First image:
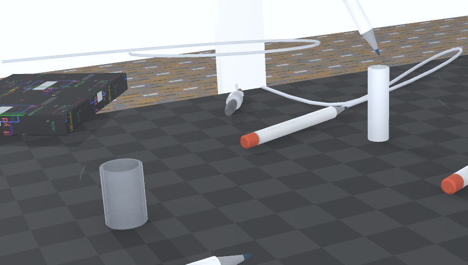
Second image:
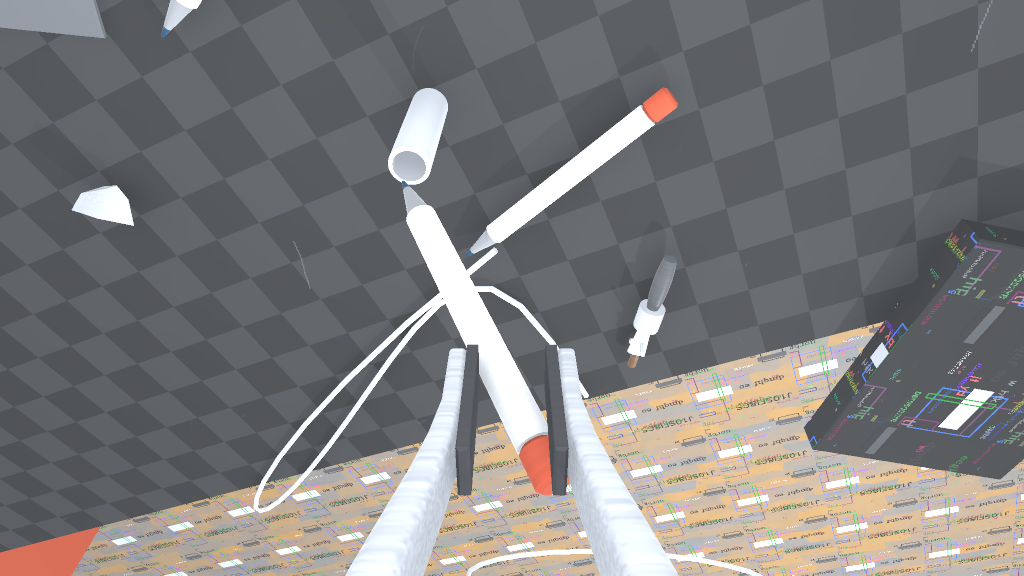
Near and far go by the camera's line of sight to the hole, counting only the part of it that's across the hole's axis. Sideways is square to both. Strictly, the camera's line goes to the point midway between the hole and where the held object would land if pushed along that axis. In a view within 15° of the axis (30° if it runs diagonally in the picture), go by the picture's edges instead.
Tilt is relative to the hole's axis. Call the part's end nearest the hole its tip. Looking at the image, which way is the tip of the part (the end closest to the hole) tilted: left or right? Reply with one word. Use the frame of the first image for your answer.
right
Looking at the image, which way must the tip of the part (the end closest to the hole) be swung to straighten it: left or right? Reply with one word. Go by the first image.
left
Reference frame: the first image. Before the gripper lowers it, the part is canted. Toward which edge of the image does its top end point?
Left
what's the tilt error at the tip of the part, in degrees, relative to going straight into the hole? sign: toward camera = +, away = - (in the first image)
+6°
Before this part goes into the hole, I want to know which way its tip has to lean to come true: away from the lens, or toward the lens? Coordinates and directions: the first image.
Away from the lens
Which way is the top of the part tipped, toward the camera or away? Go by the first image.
away
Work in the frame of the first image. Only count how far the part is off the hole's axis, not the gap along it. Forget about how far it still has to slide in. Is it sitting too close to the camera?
No
